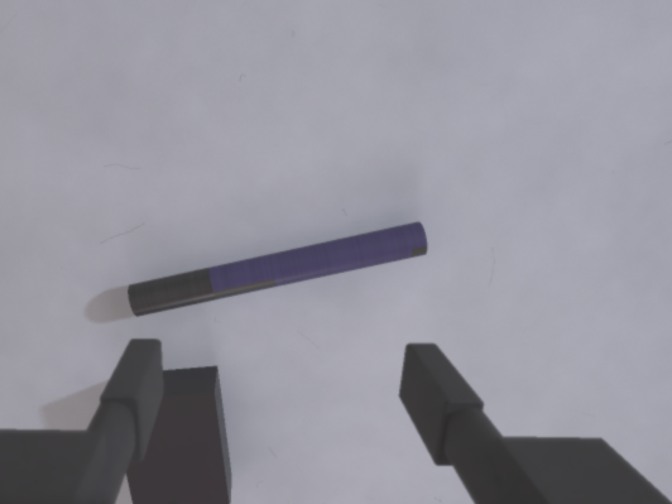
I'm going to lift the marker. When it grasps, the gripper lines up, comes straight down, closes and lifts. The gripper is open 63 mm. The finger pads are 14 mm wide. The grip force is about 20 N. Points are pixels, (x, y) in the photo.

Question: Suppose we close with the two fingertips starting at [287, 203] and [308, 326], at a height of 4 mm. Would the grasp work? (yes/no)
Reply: yes
